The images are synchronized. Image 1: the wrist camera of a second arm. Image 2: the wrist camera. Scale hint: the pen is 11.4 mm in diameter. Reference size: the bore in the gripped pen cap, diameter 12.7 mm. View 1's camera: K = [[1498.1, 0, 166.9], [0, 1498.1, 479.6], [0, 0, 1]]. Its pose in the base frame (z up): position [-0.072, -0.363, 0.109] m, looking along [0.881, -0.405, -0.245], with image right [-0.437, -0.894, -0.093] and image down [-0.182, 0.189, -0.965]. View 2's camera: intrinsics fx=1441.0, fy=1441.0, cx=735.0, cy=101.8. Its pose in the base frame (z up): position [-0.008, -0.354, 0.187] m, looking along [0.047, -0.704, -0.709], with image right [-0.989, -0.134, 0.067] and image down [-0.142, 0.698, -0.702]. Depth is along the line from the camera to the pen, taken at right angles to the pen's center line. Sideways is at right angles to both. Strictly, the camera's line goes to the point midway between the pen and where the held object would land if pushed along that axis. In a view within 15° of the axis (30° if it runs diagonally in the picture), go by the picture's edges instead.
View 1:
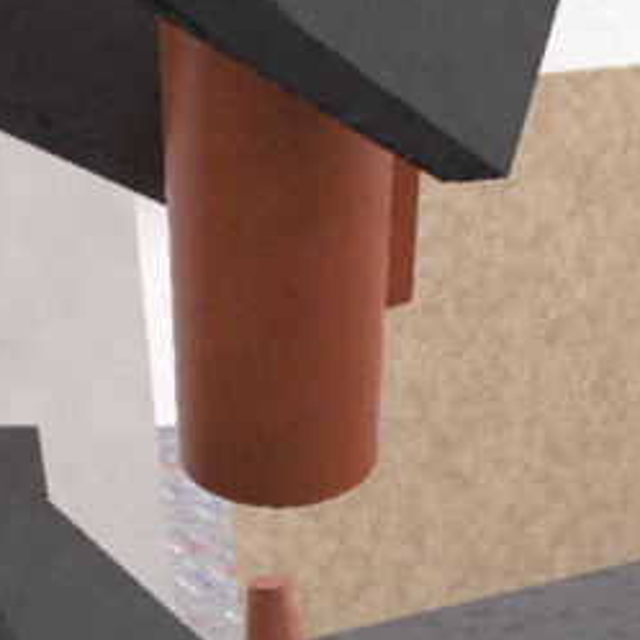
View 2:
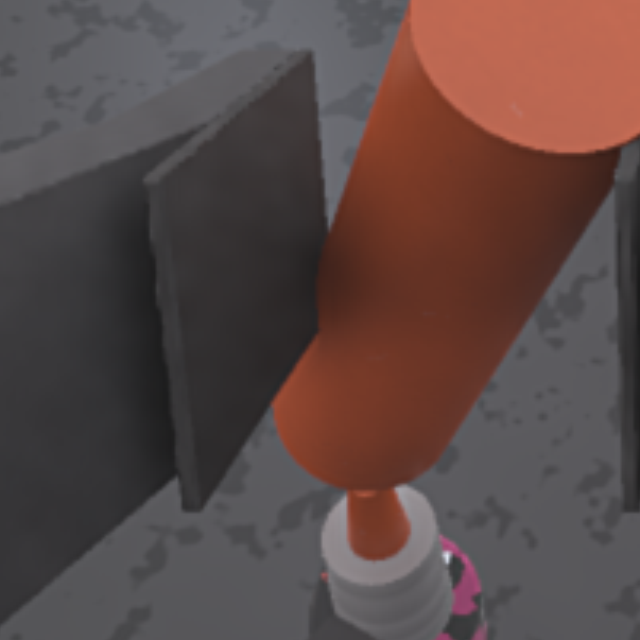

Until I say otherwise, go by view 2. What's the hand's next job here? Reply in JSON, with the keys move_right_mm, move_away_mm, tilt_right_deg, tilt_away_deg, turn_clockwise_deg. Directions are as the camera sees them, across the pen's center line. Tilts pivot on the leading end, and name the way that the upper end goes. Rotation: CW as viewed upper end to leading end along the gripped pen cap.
{"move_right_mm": -1.2, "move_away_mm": -0.7, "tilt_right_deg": -14, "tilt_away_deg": 15, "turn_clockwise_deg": 0}
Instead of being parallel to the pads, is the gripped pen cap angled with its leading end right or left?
left
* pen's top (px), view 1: (269, 581)
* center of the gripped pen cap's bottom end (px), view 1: (277, 452)
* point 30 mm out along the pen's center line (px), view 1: (237, 186)
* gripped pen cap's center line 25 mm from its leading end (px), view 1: (278, 135)
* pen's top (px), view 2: (367, 478)
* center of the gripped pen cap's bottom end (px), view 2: (366, 404)
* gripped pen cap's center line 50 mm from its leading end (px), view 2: (529, 72)
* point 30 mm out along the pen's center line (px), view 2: (320, 264)
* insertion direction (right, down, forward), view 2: [-0.07, 0.70, 0.71]
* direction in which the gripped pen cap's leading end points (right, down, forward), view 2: [-0.38, 0.53, 0.76]
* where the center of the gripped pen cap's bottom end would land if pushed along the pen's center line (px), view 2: (380, 468)
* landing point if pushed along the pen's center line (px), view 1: (287, 580)
